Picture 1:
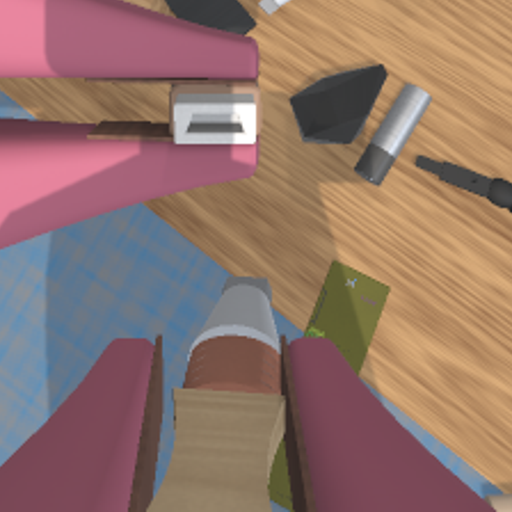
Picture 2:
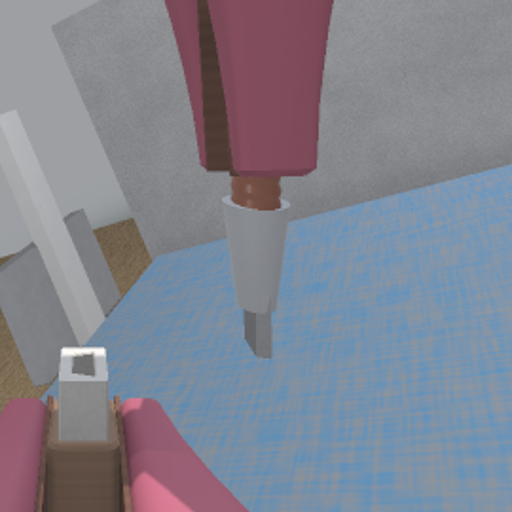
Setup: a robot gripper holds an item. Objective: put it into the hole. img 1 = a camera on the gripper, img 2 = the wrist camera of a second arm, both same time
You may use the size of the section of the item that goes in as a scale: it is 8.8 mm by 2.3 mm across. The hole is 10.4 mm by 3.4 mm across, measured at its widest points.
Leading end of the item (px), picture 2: (256, 347)
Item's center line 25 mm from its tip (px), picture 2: (255, 195)
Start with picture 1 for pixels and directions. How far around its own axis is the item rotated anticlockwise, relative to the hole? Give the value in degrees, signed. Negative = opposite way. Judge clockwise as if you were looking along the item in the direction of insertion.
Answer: 0
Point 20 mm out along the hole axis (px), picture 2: (83, 231)
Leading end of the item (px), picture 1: (247, 282)
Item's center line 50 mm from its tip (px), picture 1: (215, 496)
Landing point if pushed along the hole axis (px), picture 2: (256, 351)
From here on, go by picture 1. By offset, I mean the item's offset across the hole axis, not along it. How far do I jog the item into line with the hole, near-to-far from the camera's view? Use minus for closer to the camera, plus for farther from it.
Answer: -28.9 mm
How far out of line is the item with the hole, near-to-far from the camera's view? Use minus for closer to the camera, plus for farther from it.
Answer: +28.9 mm
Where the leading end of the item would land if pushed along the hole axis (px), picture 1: (247, 281)
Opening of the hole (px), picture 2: (83, 363)
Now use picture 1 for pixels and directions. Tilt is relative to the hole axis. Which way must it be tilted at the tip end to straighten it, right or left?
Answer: left
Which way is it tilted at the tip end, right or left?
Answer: right
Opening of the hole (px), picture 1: (214, 123)
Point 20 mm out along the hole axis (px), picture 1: (214, 159)
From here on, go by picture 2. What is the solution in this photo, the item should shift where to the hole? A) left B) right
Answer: A
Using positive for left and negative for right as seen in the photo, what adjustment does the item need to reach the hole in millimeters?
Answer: +27.6 mm
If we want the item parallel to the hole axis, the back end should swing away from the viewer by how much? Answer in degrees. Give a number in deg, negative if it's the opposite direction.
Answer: 6
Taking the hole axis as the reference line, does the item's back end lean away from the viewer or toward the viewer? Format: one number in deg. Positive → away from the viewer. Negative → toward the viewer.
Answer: -6
